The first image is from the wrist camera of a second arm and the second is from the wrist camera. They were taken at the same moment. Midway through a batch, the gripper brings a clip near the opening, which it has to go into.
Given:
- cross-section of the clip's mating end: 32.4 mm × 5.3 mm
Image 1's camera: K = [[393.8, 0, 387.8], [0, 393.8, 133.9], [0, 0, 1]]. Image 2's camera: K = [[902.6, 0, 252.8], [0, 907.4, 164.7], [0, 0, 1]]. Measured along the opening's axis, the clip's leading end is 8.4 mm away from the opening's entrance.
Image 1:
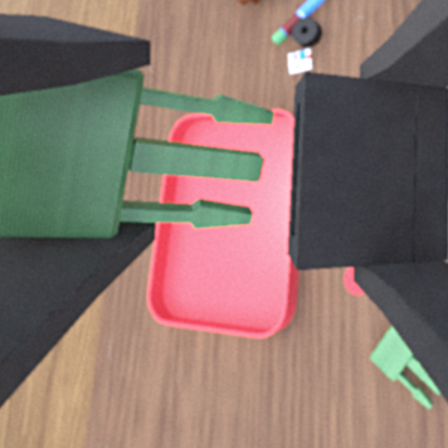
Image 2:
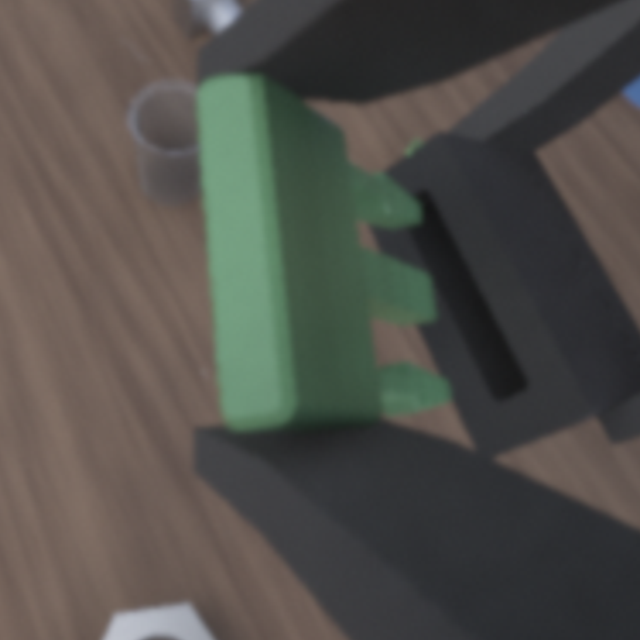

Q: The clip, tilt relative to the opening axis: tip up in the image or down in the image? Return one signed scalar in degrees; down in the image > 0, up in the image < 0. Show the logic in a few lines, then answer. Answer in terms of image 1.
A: Tip at (260, 167)
30 mm back along its center line: (117, 152)
If it were straight, that would be at (120, 163)
The difference has a component of 10.6 px up in the image
At about 4.6 px/mm, that's 10.6 / 4.6 = 2.3 mm
Its back end leans asin(2.3 / 30) = 4° that way, so its tip points down in the image
Answer: 4

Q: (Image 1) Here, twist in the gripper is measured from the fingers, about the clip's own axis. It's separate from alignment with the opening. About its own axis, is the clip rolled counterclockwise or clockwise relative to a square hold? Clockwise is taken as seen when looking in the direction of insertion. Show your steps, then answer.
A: Across its tip, its midline runs from (248, 221) to (272, 110)
Square in the fingers, that would run from (246, 215) to (275, 114)
So it's rolled about 12° counterclockwise
Answer: Counterclockwise

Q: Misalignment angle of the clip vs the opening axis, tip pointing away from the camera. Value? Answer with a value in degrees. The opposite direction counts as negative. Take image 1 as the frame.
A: 12

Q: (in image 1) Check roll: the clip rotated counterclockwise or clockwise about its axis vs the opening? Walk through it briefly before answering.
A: Across its tip, its midline runs from (248, 221) to (272, 110)
Matched to the opening, that would run from (252, 225) to (268, 110)
So it's rolled about 16° clockwise
Answer: Clockwise

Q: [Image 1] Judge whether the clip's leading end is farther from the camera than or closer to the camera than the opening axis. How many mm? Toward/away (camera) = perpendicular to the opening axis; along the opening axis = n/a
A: Farther, 2.8 mm
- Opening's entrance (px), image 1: (295, 168)
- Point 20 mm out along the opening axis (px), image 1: (209, 166)
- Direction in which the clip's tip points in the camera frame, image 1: [0.84, 0.15, 0.53]
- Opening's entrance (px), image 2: (459, 291)
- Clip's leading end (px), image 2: (417, 301)
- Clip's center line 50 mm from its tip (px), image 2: (237, 236)
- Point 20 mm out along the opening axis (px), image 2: (391, 295)
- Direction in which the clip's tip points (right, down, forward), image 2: [0.51, 0.25, 0.82]
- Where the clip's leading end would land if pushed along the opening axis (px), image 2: (444, 299)
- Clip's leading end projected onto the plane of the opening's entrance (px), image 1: (294, 167)

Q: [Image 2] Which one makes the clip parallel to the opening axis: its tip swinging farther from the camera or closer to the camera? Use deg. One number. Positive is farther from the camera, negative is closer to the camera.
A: -9

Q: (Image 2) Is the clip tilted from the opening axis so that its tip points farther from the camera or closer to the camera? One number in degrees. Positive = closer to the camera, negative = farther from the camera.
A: -9
